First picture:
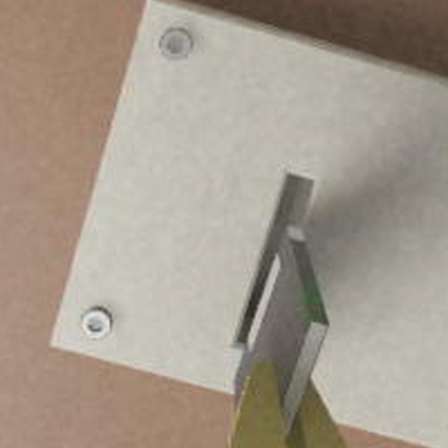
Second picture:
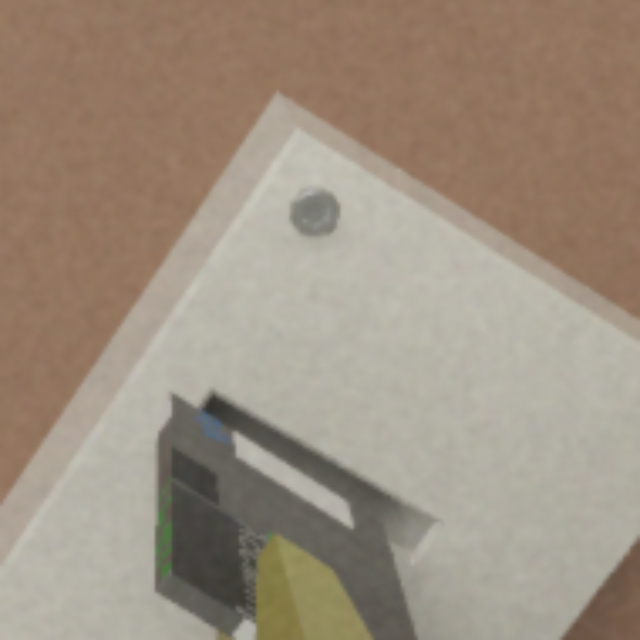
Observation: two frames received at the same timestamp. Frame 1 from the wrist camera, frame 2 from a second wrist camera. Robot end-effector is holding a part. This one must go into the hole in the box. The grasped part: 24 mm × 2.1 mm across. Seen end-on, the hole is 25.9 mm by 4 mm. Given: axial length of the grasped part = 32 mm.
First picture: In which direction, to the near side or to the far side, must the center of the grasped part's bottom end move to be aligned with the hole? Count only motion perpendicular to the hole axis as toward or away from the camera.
near side
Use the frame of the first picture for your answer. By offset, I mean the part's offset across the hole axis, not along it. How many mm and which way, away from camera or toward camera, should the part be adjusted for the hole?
4.7 mm toward the camera.
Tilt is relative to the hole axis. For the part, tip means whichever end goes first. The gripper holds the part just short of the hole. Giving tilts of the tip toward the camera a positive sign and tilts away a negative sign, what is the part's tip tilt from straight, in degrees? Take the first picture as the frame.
+3°
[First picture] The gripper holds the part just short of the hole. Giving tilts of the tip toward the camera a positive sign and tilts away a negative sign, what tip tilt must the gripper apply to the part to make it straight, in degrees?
-3°
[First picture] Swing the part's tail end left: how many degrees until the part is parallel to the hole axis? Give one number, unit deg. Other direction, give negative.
-1
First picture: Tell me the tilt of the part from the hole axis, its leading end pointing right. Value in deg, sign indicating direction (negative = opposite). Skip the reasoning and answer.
1
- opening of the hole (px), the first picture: [275, 263]
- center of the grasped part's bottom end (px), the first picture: [266, 305]
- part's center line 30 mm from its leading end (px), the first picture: [282, 413]
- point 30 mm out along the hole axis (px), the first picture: [296, 345]
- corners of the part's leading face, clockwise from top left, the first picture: [286, 224], [301, 228], [247, 384], [233, 380]
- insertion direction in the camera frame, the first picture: [-0.02, -0.13, 0.99]
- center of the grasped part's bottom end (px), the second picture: [272, 466]
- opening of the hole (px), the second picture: [315, 478]
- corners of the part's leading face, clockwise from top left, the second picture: [170, 390], [383, 523], [370, 540], [158, 408]
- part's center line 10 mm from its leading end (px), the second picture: [279, 518]
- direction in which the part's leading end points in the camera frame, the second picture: [-0.02, -0.23, 0.97]
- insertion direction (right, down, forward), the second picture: [-0.07, -0.25, 0.97]
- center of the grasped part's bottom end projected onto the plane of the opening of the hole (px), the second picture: [268, 452]
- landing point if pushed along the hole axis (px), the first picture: [265, 298]
